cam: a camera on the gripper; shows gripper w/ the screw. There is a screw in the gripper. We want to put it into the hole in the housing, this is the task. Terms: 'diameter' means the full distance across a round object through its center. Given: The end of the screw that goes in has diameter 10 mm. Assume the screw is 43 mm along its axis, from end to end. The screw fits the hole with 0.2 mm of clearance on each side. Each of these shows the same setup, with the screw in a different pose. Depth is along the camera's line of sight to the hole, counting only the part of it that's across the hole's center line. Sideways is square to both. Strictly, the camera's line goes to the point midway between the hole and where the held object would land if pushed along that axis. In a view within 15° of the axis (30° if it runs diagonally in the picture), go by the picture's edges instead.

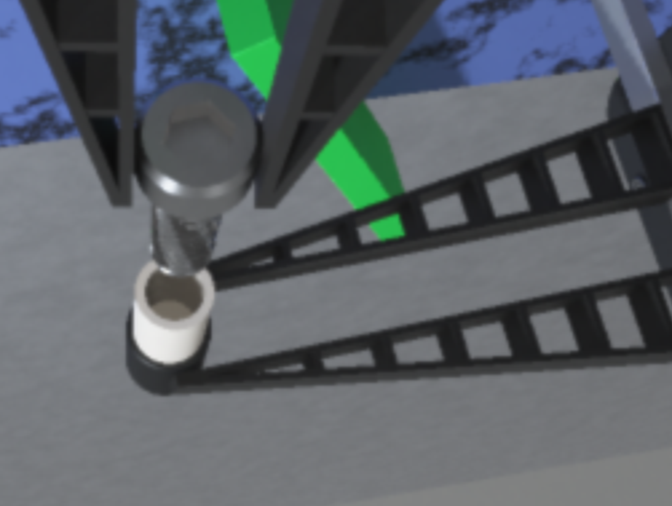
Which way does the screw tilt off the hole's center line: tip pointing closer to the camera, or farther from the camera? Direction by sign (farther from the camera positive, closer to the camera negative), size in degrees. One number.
0

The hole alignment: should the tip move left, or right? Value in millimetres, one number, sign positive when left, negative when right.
0.0

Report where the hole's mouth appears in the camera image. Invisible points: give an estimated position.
(174, 292)

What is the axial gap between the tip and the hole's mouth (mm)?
24.7

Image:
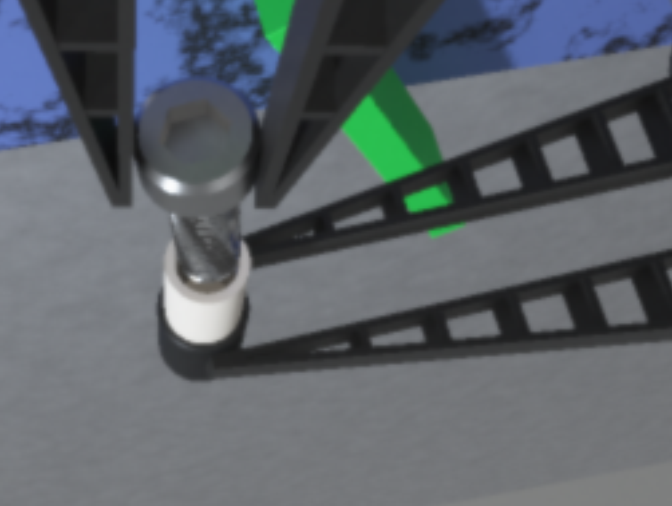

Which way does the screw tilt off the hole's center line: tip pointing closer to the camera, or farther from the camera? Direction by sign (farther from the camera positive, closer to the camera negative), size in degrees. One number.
-1

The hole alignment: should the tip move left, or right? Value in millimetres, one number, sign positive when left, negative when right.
0.1

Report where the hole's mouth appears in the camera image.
(207, 262)

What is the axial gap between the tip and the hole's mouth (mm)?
8.9

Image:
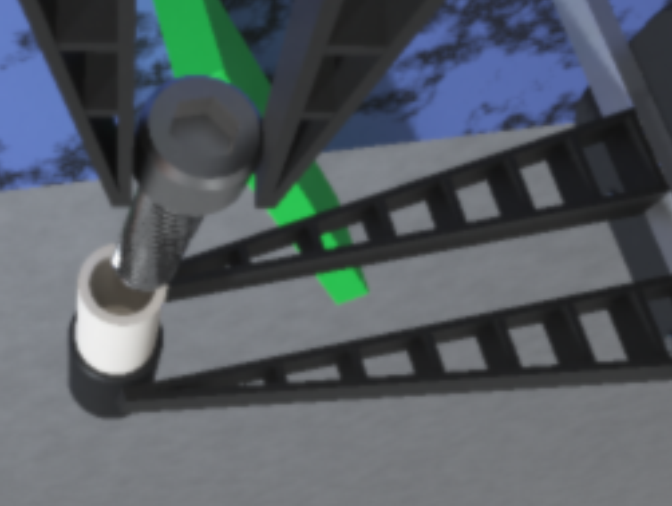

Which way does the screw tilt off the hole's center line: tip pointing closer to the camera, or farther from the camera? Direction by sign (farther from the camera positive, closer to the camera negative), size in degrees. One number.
-1

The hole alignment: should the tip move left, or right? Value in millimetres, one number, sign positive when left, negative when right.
2.7

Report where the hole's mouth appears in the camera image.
(122, 284)

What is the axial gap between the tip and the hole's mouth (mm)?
3.5

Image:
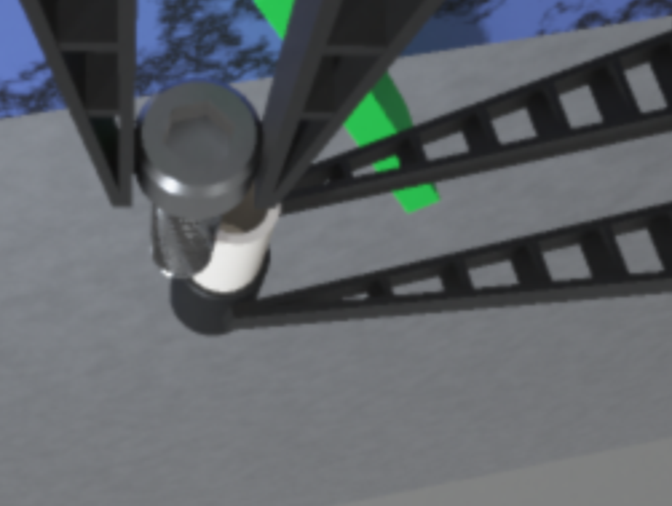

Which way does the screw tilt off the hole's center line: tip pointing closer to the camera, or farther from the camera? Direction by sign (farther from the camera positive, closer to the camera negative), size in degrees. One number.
0

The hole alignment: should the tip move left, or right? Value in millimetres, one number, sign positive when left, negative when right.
-6.7

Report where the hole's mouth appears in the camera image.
(236, 202)

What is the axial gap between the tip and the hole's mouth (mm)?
0.1

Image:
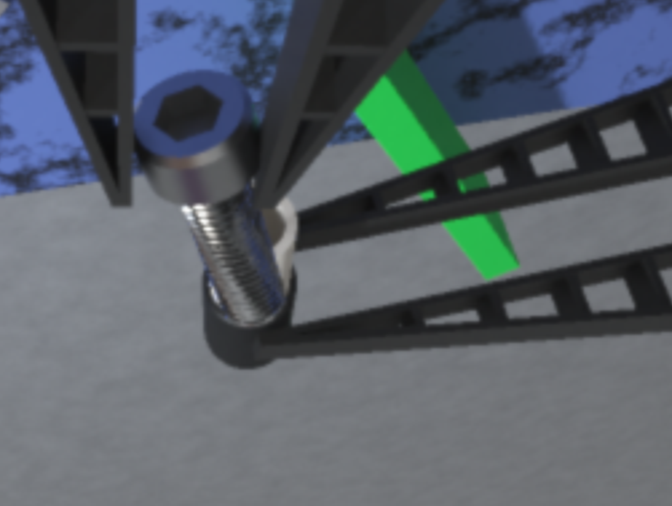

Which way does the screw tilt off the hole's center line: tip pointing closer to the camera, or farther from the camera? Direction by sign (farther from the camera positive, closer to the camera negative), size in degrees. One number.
-11

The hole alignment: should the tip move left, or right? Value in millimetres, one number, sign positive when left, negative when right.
0.8

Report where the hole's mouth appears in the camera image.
(252, 223)

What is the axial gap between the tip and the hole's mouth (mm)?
3.6

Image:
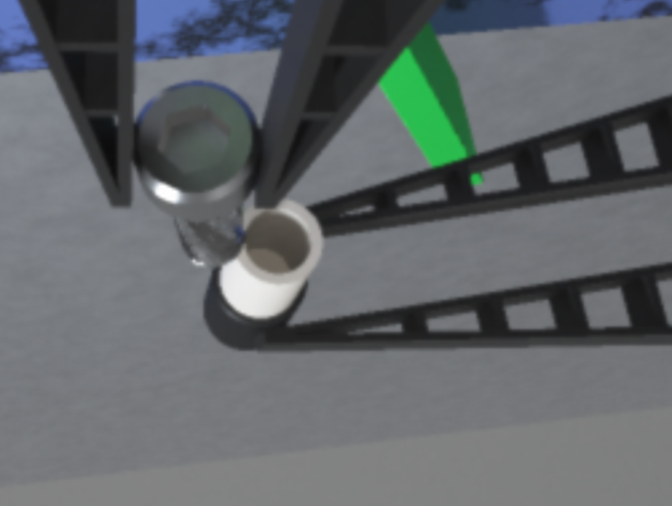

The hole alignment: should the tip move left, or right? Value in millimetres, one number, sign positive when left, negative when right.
-9.5

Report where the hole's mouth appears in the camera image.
(277, 241)

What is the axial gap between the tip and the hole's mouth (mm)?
1.0

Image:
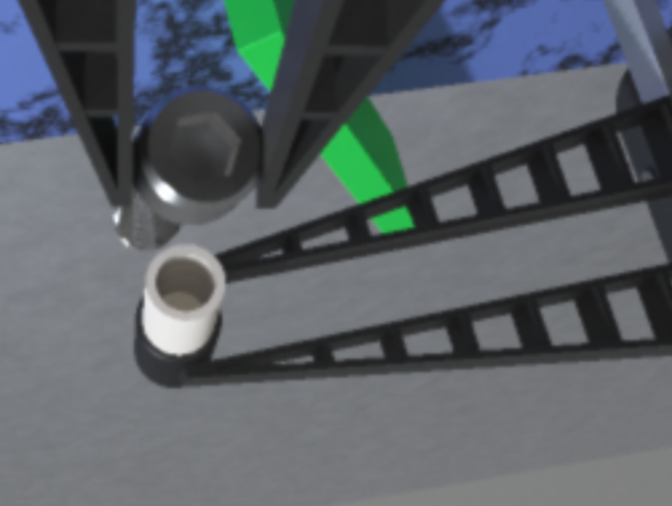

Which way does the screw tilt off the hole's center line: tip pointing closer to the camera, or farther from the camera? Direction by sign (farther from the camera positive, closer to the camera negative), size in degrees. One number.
7

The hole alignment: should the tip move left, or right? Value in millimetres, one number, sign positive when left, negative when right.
-7.8

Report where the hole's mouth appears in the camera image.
(185, 282)

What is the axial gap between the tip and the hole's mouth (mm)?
24.5
